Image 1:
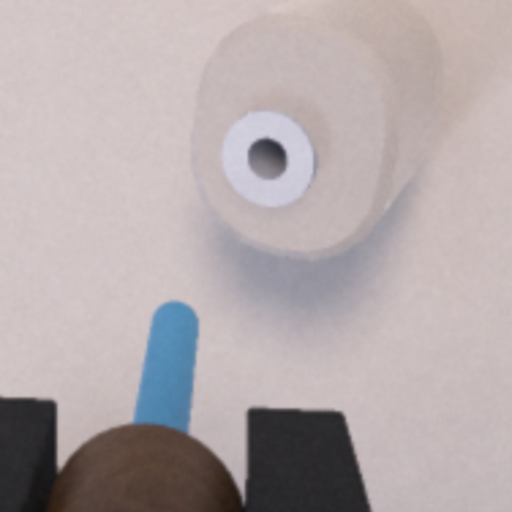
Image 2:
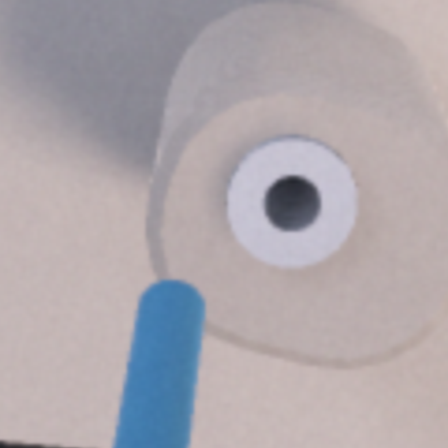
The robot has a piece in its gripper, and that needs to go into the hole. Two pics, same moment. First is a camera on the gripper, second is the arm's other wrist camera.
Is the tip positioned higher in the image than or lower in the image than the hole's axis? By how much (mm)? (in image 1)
lower, 9.6 mm

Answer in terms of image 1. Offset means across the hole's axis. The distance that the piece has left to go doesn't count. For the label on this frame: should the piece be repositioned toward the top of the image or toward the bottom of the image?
Top

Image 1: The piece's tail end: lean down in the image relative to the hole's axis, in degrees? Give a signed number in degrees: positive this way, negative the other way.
0.9

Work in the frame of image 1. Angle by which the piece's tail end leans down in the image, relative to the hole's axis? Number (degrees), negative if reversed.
0.9

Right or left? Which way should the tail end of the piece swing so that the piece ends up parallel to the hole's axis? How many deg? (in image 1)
left, 15.4°

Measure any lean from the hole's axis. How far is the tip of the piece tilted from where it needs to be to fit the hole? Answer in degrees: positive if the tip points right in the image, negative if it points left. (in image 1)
-15.4°
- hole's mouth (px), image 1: [267, 158]
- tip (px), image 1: [175, 324]
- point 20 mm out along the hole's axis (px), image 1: [221, 197]
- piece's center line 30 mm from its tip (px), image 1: [156, 456]
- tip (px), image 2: [171, 308]
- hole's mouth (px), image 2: [292, 203]
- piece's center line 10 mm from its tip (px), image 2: [159, 393]
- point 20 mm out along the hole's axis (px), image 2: [297, 272]
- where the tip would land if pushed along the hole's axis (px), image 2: [186, 184]
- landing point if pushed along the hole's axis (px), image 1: [261, 236]
